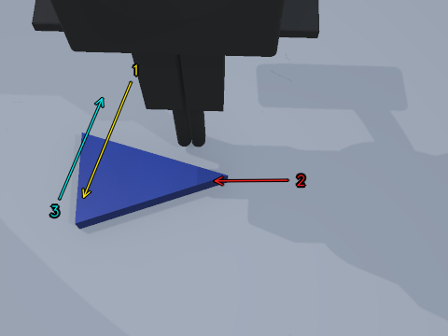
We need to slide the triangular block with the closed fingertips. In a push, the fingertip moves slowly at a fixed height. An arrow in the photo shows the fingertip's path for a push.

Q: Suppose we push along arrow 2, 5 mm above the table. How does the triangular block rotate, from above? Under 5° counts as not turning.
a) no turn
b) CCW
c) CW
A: a
